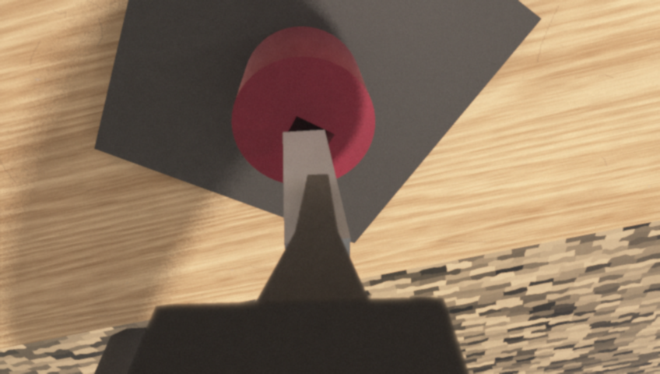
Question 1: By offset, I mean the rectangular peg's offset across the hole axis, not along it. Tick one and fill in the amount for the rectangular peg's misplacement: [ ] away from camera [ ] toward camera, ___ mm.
Toward camera, 4.0 mm
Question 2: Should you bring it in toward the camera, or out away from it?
Out away from it
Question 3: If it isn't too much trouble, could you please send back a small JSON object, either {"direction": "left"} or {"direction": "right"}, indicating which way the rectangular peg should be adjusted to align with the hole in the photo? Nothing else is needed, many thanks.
{"direction": "right"}
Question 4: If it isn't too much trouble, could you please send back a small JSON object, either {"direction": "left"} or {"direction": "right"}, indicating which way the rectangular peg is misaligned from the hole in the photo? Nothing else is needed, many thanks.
{"direction": "left"}
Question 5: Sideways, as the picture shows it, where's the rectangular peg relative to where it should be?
Too far left
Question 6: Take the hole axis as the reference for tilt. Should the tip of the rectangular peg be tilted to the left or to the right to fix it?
The tip should be tilted to the right.
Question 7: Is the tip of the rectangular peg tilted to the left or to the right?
The tip is tilted to the left.
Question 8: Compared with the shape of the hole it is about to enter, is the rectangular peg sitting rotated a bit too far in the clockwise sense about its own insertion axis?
No
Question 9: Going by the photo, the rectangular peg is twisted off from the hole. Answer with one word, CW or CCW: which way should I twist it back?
CW
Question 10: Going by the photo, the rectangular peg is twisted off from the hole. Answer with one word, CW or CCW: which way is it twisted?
CCW
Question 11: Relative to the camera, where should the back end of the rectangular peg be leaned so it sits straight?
Away from the camera
